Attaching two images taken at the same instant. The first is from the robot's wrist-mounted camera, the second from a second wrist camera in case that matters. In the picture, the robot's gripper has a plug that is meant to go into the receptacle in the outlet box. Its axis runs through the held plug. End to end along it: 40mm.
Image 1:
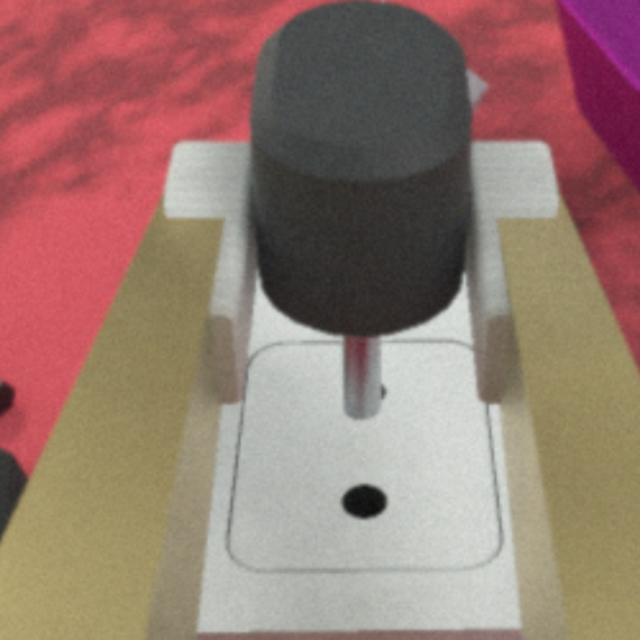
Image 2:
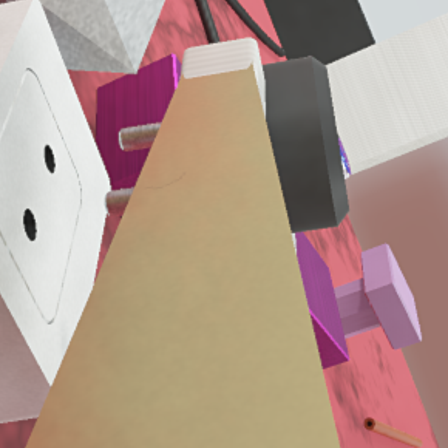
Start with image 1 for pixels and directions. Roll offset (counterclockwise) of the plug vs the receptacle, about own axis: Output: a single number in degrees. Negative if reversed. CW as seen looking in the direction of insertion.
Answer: 0.0
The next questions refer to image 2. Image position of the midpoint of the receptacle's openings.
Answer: (40, 190)
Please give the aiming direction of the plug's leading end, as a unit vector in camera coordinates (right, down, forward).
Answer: [-0.98, 0.15, 0.11]
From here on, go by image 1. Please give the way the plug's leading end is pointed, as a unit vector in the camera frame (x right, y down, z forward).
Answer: [0.00, 0.82, 0.57]
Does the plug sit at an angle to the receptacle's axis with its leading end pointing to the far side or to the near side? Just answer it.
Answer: far side
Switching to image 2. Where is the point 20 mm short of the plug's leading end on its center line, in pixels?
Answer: (224, 153)
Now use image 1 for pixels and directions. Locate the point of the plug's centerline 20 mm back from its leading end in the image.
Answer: (361, 221)
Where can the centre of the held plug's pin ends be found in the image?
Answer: (362, 353)
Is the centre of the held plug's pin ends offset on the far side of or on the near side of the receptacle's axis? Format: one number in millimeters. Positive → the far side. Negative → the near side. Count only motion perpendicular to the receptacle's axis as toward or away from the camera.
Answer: 2
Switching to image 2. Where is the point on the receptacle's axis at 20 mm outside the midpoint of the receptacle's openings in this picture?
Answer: (148, 169)
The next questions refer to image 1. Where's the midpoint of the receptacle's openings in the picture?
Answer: (364, 444)
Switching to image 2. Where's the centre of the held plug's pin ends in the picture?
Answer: (114, 170)
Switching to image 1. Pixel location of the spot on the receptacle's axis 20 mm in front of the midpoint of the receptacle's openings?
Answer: (361, 321)
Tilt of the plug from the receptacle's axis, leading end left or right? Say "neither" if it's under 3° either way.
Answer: neither
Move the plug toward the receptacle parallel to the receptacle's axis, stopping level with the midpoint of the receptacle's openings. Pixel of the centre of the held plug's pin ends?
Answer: (364, 435)
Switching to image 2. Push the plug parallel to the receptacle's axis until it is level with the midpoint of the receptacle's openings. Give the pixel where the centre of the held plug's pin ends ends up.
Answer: (41, 184)
